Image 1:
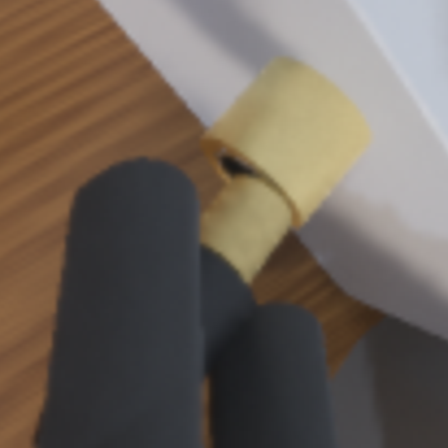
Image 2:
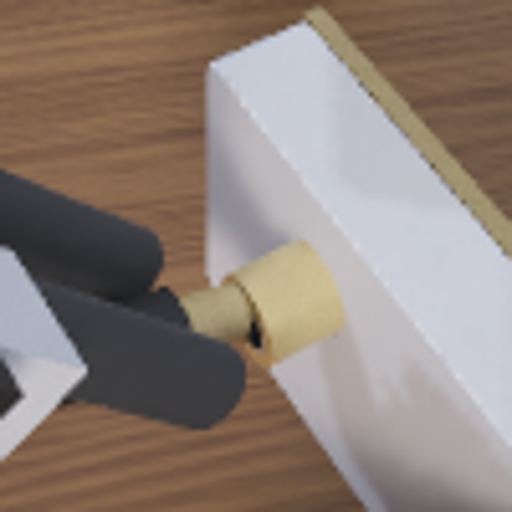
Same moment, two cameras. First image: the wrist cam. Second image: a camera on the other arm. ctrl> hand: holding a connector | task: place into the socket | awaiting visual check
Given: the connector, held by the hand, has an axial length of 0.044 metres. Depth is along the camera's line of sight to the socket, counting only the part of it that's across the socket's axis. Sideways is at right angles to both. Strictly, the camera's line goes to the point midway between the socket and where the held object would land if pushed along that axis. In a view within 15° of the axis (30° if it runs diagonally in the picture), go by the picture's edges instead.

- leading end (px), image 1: [265, 194]
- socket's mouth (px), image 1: [250, 182]
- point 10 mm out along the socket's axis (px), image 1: [202, 238]
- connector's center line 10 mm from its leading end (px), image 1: [223, 251]
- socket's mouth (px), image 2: [246, 321]
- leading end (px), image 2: [242, 308]
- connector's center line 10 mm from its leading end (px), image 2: [192, 323]
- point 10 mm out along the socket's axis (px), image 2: [197, 346]
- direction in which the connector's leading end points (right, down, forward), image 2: [0.86, -0.13, 0.49]
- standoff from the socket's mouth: 0.9 mm
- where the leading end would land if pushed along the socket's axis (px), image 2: [247, 306]
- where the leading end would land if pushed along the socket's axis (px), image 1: [270, 189]
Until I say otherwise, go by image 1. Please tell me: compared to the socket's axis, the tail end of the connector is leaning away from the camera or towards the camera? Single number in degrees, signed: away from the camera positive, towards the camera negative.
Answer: -13
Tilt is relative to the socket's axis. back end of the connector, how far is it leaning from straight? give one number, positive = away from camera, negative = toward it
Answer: -13°
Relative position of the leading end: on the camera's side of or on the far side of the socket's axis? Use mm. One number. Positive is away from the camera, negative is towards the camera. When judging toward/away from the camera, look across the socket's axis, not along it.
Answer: -3.8
